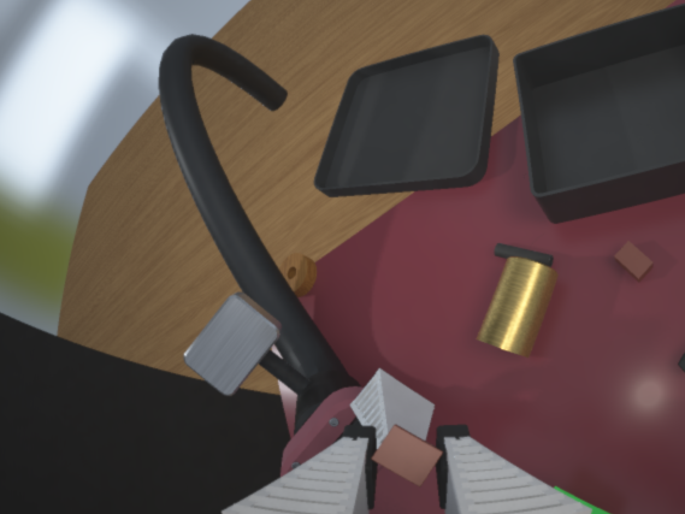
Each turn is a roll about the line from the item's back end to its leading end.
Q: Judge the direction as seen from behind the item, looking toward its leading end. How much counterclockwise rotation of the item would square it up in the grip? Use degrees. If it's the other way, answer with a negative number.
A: 32.0
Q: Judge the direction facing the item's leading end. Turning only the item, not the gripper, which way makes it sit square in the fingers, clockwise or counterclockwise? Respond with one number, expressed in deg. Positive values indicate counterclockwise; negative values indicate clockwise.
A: -32.0
